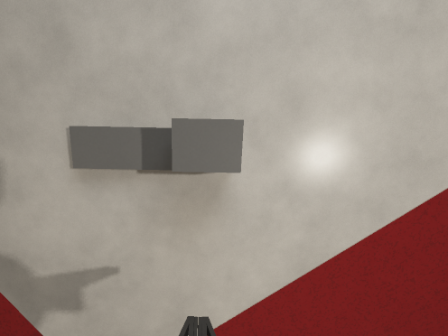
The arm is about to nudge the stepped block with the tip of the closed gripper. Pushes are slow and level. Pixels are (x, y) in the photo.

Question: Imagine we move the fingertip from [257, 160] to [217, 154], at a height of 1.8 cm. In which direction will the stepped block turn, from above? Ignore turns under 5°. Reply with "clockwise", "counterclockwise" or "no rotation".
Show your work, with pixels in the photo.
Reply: In the photo, it goes mostly left.
The center of mass is at [183, 148].
The push's line passes through the center of mass.
Pushing left, through the center of mass, slides it with almost no turn.
Answer: no rotation
